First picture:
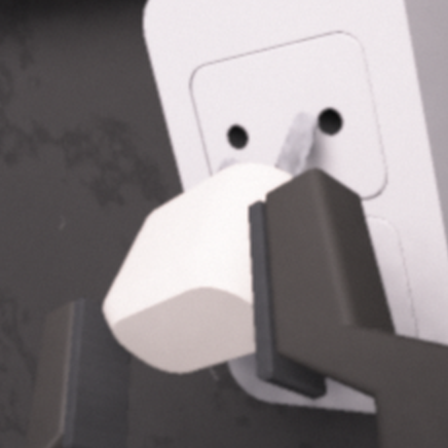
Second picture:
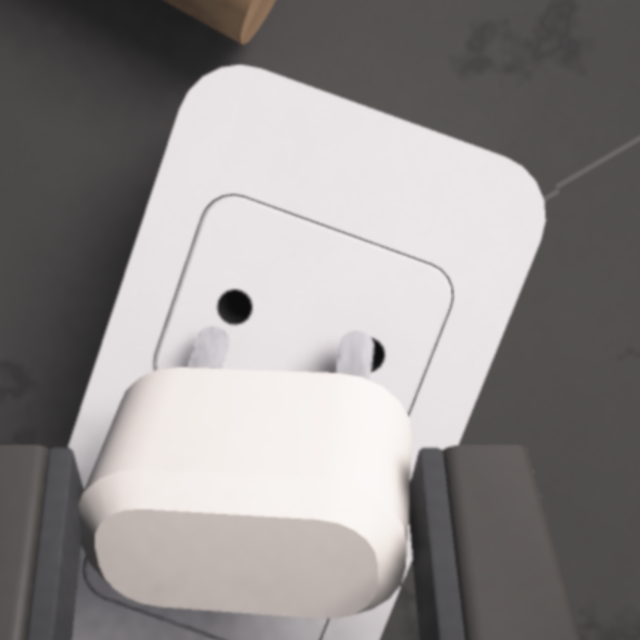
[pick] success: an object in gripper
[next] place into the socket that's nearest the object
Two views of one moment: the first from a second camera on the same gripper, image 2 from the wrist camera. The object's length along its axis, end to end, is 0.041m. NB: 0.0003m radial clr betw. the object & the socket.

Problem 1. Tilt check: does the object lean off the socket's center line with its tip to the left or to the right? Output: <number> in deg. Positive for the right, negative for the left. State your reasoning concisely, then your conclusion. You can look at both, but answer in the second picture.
Tip at (284, 340)
30 mm back along its center line: (251, 491)
If it were straight, that would be at (277, 367)
The difference has a component of 27.5 px to the left
At about 9.34 px/mm, that's 27.5 / 9.34 = 2.9 mm
Its rear end leans asin(2.9 / 30) = 6° that way, so its tip points to the right
=> 6
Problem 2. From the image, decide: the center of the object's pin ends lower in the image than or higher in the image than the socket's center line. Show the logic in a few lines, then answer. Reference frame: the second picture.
Tip at (284, 340), socket at (301, 331)
Gap along the axis ≈ 2.9 mm
Pushed straight in, it lands at (285, 338)
Its miss has a component of 7.0 px toward the bottom of the picture
Scale that way ≈ 7.4 px/mm
Offset = 7.0 / 7.4 = 0.9 mm
=> Lower
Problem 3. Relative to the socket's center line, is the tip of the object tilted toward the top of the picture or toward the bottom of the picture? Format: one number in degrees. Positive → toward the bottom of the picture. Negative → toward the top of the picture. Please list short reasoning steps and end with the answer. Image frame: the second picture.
Tip at (284, 340)
30 mm back along its center line: (251, 491)
If it were straight, that would be at (277, 367)
The difference has a component of 130.8 px toward the bottom of the picture
At about 9.19 px/mm, that's 130.8 / 9.19 = 14.2 mm
Its rear end leans asin(14.2 / 30) = 28° that way, so its tip points toward the top of the picture
=> -28
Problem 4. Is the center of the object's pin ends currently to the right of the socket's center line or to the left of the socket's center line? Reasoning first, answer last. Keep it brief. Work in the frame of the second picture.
Tip at (284, 340), socket at (301, 331)
Gap along the axis ≈ 2.9 mm
Pushed straight in, it lands at (285, 338)
Its miss has a component of 15.6 px to the left
Scale that way ≈ 7.41 px/mm
Offset = 15.6 / 7.41 = 2.1 mm
=> Left
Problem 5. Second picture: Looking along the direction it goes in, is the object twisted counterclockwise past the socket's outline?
Yes.
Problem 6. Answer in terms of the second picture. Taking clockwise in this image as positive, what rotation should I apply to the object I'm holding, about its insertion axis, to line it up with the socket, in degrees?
+20°
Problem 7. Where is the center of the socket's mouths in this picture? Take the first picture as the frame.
(281, 129)
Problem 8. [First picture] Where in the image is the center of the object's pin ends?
(267, 143)
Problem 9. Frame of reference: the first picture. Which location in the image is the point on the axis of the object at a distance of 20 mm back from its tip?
(233, 225)
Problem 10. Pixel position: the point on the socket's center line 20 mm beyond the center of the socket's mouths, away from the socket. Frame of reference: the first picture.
(220, 157)
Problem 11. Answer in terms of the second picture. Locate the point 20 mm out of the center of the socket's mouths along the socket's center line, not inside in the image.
(299, 345)
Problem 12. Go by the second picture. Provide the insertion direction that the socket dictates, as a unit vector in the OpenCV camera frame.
[0.06, -0.17, 0.98]
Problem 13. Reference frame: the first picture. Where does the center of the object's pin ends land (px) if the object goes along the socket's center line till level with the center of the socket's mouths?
(275, 139)
